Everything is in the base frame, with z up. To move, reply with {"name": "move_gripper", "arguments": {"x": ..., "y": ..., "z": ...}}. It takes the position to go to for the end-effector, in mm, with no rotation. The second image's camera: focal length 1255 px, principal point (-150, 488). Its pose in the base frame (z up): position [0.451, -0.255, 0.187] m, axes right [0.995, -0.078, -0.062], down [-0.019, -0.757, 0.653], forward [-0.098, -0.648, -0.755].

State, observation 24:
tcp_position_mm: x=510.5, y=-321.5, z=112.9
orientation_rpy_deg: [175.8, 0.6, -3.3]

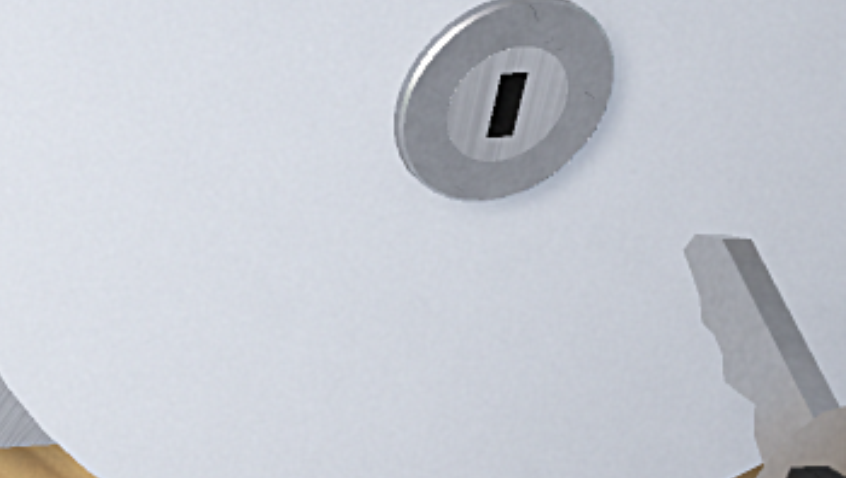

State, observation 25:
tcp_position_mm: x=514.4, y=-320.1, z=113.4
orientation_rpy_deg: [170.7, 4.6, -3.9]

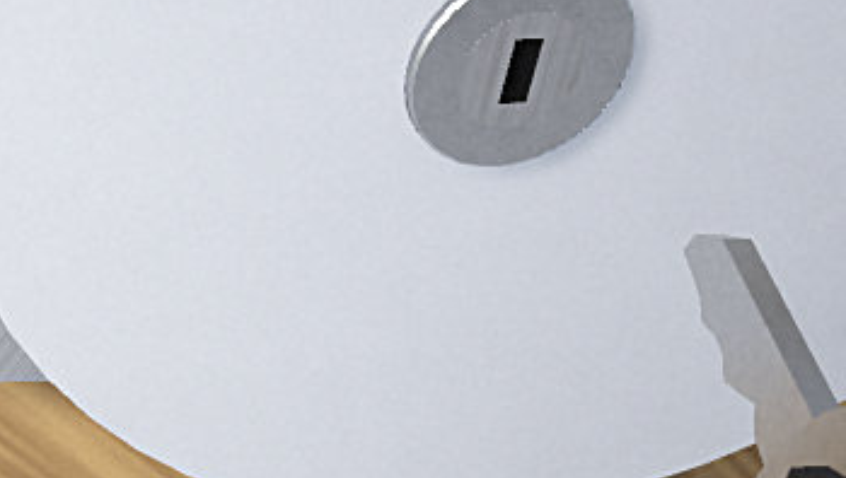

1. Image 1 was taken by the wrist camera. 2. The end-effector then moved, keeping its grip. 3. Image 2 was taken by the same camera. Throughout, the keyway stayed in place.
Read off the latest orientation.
[170.7, 4.6, -3.9]

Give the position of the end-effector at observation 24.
x=510.5, y=-321.5, z=112.9

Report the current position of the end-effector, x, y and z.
x=514.4, y=-320.1, z=113.4
